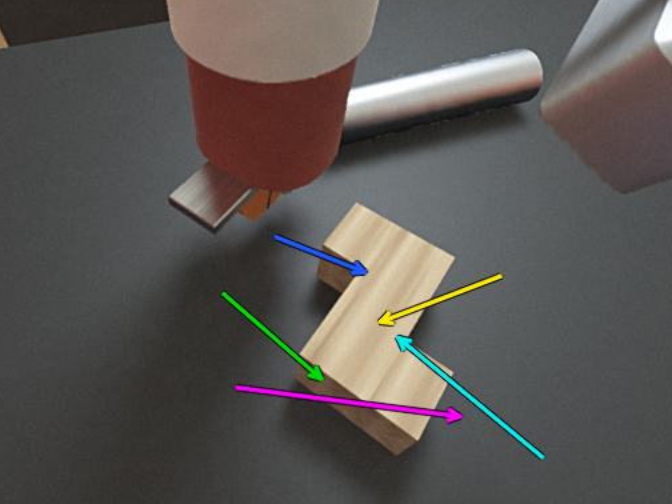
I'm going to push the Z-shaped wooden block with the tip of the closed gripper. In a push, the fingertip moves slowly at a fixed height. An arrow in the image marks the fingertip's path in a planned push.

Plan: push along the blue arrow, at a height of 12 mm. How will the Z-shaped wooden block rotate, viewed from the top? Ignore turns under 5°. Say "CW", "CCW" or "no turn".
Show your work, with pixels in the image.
The push goes from (276, 237) to (364, 272).
In the image, it goes mostly right.
The center of mass is at (374, 317).
The push's line passes above the center of mass.
Pushing right, above the center of mass, turns it clockwise.
Answer: CW
